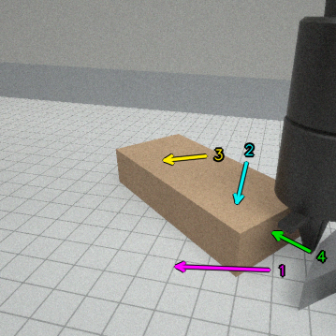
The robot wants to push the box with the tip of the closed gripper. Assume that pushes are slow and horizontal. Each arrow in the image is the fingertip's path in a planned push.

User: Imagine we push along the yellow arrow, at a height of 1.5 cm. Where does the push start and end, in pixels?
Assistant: From [205, 156] to [164, 160]

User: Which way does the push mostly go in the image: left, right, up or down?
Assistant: left

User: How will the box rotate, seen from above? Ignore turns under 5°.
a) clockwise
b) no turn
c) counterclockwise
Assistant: c
